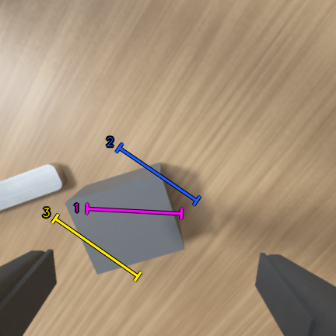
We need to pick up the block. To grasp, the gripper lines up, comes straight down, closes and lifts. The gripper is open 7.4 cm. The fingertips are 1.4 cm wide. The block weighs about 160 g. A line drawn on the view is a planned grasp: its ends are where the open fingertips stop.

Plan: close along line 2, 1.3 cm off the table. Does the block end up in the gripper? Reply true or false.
false
